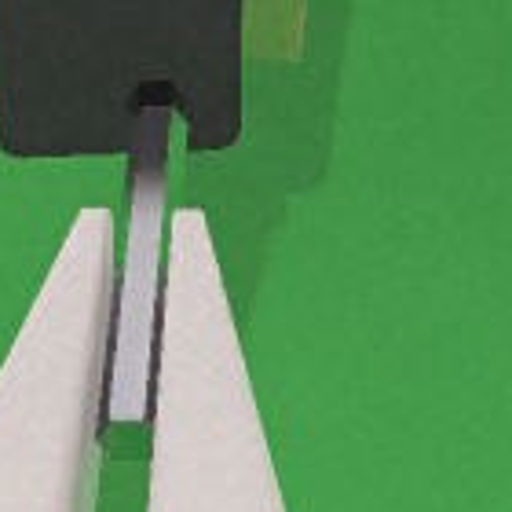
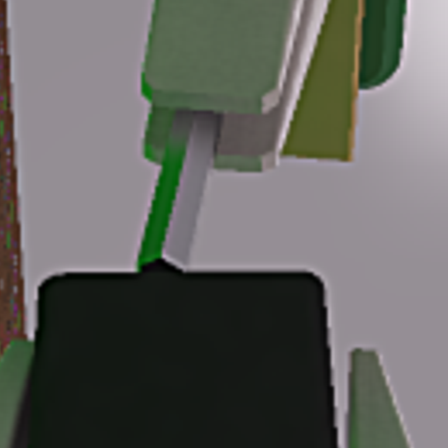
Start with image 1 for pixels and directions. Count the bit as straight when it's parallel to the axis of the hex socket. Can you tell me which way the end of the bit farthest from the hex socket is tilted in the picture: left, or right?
Left

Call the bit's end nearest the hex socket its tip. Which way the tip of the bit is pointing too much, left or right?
It points too much to the right.

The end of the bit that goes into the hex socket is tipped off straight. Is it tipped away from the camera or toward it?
away

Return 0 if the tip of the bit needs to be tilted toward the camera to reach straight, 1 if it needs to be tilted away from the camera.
0

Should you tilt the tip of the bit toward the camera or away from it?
toward

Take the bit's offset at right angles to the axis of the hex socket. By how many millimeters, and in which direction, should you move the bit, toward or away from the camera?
2.2 mm away from the camera

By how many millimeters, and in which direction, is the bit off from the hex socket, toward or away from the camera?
2.2 mm toward the camera

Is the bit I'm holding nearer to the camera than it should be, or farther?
It's nearer than it should be.
